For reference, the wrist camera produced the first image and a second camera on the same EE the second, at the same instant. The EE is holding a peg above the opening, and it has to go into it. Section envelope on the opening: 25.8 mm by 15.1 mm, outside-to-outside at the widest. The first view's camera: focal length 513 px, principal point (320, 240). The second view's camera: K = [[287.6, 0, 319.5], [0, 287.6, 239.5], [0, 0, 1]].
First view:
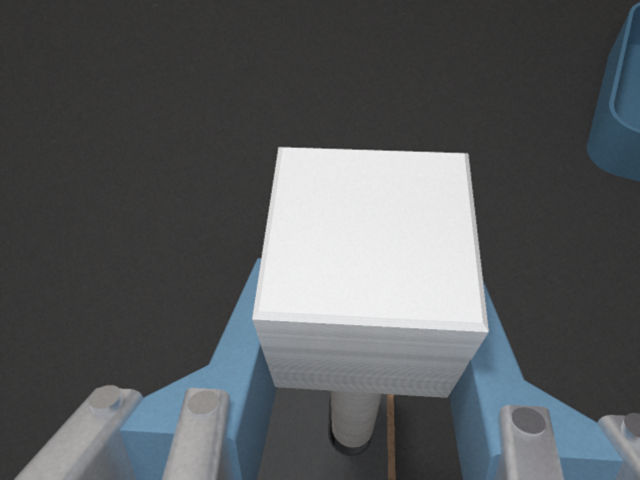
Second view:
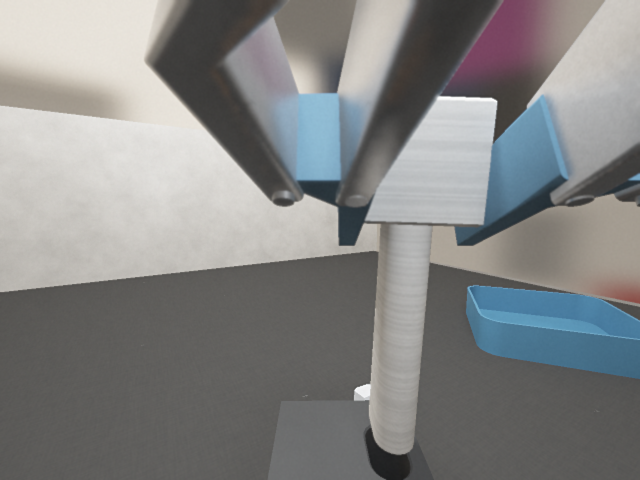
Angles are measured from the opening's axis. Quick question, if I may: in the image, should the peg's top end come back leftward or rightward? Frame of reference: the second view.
It should come back 2° leftward.
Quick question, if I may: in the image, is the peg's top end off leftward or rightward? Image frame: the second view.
It is off 2° rightward.
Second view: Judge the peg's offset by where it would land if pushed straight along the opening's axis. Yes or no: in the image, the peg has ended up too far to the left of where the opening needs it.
No
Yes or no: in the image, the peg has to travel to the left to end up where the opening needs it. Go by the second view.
Yes
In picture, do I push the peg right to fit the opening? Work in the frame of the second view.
No
